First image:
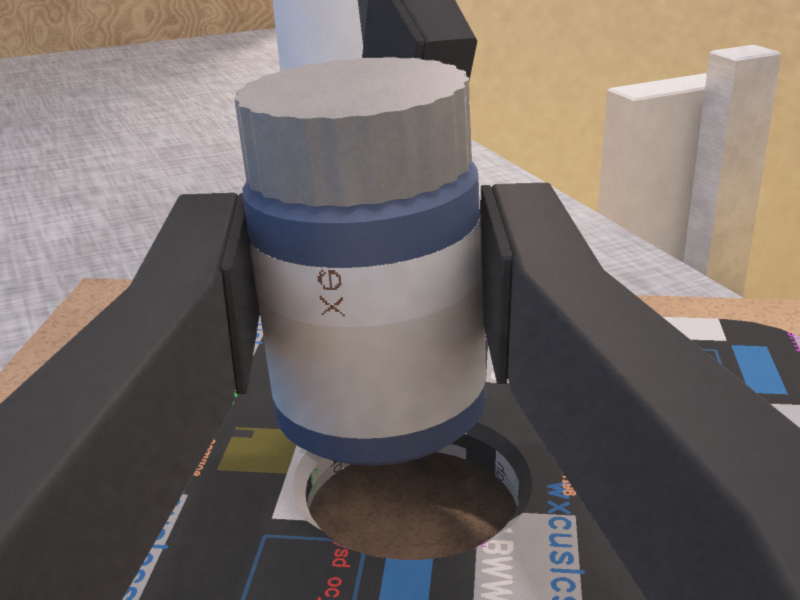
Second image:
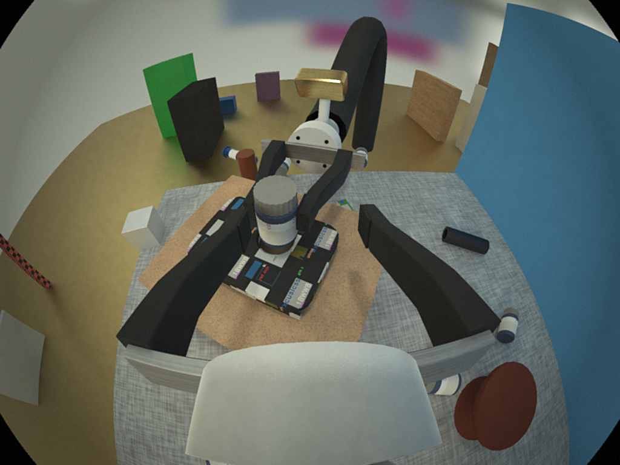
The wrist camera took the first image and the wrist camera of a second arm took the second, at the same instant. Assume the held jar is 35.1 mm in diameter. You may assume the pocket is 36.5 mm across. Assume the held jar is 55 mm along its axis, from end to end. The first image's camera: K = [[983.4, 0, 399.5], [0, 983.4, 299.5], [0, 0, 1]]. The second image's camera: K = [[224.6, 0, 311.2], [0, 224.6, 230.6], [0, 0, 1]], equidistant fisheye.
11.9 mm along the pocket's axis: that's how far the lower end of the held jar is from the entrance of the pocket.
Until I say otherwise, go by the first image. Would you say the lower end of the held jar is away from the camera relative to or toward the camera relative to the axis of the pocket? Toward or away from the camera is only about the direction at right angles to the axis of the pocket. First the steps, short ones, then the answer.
The first image: leading end at (381, 409), pocket at (412, 477)
The second image: leading end at (278, 233), pocket at (276, 237)
Let g be the gap along the axis, d the offset away from the first image's camera, and s the offset to the right in the first image
s ≈ -4.8 mm
In the first image it looks 11.1 mm out along the axis: 0.79 g + 0.61 d + 0.01 s = 11.1
In the second image it looks 3.5 mm out along the axis: 0.62 g - 0.68 d + 0.39 s = 3.5
Solving: g = 11.9 mm, d = 2.9 mm
Answer: Away
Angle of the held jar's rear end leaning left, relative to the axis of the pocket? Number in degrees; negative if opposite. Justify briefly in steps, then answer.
Leading end at (381, 409)
50 mm back along its center line: (354, 117)
If it were straight, that would be at (371, 118)
The difference has a component of 17.5 px left
At about 6.95 px/mm, that's 17.5 / 6.95 = 2.5 mm
Its rear end leans asin(2.5 / 50) = 3° that way, so its leading end points right
Answer: +3
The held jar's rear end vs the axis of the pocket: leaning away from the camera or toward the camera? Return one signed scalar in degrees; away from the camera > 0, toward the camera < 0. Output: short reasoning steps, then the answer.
Leading end at (381, 409)
50 mm back along its center line: (354, 117)
If it were straight, that would be at (371, 118)
The difference has a component of 1.6 px away from the camera
At about 2.05 px/mm, that's 1.6 / 2.05 = 0.8 mm
Its rear end leans asin(0.8 / 50) = 1° that way, so its leading end points toward the camera
Answer: +1
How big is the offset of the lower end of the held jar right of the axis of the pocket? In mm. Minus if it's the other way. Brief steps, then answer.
Leading end at (381, 409), pocket at (412, 477)
Gap along the axis ≈ 11.9 mm
Pushed straight in, it lands at (383, 467)
Its miss has a component of 28.2 px left
Scale that way ≈ 5.84 px/mm
Offset = 28.2 / 5.84 = 4.8 mm
Answer: -4.8
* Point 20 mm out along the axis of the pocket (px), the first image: (410, 377)
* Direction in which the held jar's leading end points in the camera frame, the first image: [0.07, 0.89, 0.44]
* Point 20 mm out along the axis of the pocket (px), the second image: (274, 224)
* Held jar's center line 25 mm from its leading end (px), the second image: (277, 215)
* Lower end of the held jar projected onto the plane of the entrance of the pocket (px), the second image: (279, 241)
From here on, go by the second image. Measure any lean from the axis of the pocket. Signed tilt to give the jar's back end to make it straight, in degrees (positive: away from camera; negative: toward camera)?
+2°
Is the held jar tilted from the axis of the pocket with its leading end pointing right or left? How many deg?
2° left
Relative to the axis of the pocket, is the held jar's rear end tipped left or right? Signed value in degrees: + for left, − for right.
-2
